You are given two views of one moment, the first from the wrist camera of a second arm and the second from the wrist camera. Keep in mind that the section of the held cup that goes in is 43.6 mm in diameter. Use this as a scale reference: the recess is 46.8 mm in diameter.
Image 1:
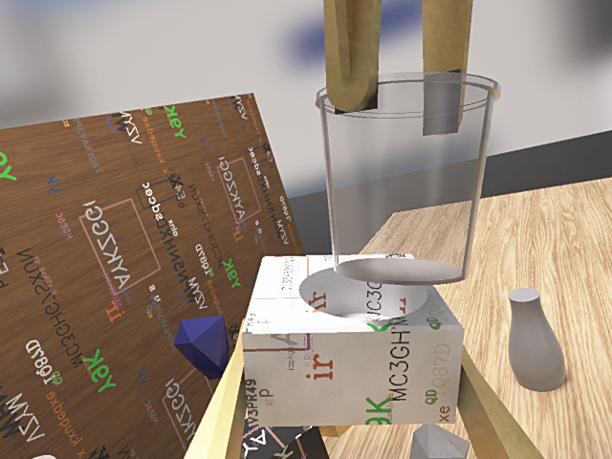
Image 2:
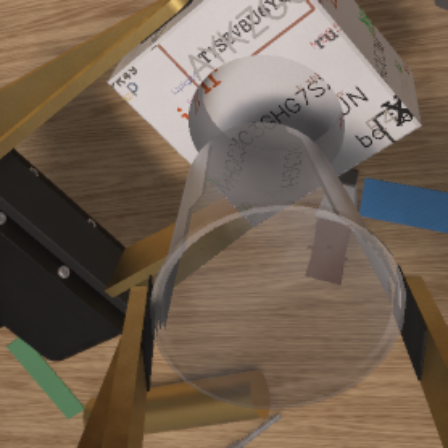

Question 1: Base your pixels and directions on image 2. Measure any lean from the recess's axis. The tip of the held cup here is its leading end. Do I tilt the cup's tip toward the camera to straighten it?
Yes.

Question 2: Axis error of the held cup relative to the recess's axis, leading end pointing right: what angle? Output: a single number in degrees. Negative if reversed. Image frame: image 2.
-9

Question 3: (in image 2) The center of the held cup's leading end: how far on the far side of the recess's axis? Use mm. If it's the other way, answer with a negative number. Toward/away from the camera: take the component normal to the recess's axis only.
15.0

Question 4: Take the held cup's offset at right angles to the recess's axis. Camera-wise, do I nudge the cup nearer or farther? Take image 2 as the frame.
nearer
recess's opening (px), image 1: (361, 288)
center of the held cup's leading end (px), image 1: (398, 270)
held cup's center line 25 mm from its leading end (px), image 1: (400, 196)
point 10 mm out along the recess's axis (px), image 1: (362, 263)
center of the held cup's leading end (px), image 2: (259, 189)
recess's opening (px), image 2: (265, 126)
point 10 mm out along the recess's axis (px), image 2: (261, 144)
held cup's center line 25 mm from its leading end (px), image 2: (266, 236)
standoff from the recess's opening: 11.1 mm
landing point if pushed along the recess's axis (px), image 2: (263, 168)
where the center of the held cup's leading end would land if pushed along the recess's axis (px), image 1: (397, 300)

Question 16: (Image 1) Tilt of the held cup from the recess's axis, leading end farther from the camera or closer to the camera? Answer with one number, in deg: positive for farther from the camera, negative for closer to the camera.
-12

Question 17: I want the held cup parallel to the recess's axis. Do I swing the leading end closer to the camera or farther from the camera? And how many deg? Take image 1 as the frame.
12 degrees farther
